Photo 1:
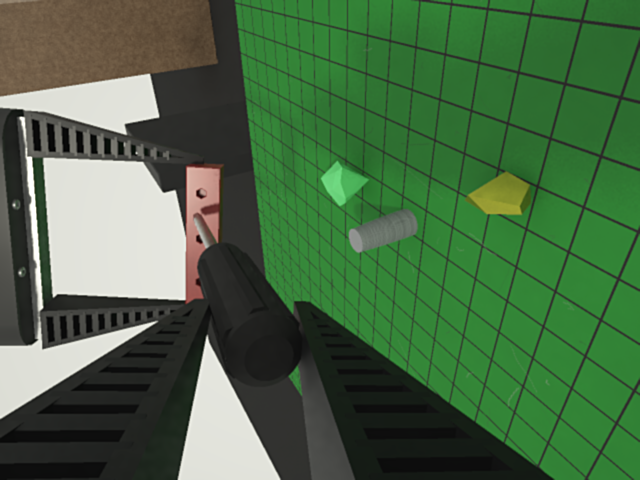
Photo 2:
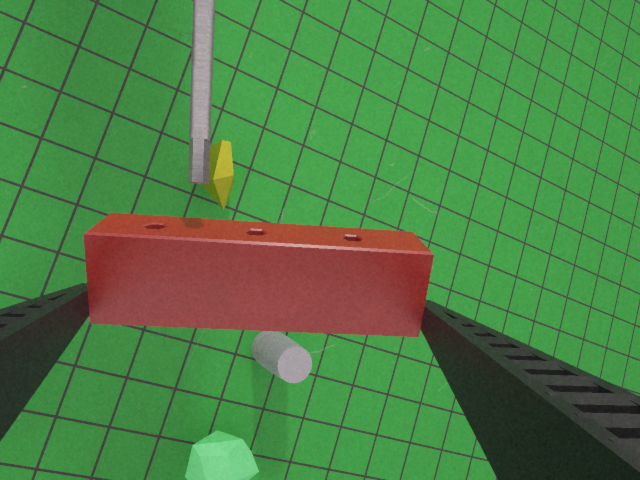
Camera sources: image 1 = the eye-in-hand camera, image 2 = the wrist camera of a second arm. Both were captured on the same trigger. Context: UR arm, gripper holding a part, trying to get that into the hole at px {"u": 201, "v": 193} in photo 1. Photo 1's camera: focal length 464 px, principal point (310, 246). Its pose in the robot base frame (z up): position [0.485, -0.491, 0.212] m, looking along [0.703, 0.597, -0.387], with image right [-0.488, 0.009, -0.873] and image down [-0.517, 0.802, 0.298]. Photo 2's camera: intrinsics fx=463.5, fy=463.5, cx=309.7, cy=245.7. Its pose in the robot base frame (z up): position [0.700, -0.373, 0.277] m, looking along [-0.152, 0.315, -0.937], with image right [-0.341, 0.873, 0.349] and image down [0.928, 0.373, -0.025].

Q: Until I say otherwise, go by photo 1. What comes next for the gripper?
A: Tilt the part's back end 12 degrees left, pivoting on its leading end. Shift the part 1 mm right and 10 mm up in the image. Then push it straight in.
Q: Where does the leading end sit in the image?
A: (197, 217)
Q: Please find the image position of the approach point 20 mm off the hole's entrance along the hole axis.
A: (196, 199)
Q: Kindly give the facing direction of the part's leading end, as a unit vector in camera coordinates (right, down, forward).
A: [-0.32, -0.24, 0.92]
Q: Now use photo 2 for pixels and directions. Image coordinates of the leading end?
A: (198, 183)
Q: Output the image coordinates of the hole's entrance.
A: (155, 225)
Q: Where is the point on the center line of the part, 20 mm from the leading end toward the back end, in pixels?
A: (201, 94)
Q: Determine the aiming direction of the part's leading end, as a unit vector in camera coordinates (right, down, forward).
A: [-0.06, 0.99, 0.11]
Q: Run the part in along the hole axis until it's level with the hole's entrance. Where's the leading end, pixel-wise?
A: (198, 229)
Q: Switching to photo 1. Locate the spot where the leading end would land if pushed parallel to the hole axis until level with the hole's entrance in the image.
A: (199, 213)
